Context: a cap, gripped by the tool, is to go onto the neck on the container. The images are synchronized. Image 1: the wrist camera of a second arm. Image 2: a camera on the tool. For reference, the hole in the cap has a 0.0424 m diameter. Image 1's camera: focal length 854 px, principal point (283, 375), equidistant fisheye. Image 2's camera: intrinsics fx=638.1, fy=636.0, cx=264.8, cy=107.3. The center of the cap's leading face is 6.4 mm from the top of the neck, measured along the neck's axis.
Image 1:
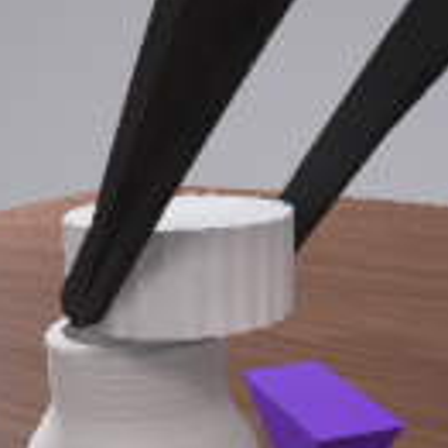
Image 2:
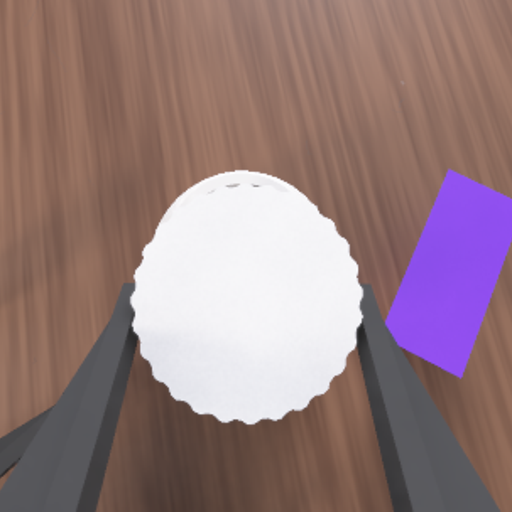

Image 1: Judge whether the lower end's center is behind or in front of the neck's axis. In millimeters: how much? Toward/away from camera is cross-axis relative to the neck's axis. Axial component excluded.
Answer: in front, 10 mm

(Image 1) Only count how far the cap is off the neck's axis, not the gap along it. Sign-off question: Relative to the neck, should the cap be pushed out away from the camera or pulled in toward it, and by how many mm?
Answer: Out away from the camera, 10 mm
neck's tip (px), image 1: (134, 325)
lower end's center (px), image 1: (181, 306)
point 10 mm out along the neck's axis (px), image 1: (132, 282)
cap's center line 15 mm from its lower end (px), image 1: (178, 237)
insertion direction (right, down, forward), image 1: [0.00, 0.94, 0.33]
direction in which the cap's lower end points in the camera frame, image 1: [0.00, 0.94, 0.33]
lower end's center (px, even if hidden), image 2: (247, 302)
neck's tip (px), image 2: (241, 246)
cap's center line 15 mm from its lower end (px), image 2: (247, 297)
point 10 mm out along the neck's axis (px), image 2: (241, 240)
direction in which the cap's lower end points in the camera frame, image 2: [-0.03, 0.35, 0.94]
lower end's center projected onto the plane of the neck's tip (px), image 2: (247, 304)
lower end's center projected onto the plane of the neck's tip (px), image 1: (182, 335)

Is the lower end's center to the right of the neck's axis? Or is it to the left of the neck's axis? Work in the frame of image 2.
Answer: right

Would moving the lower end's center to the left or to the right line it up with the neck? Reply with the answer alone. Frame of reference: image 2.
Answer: left
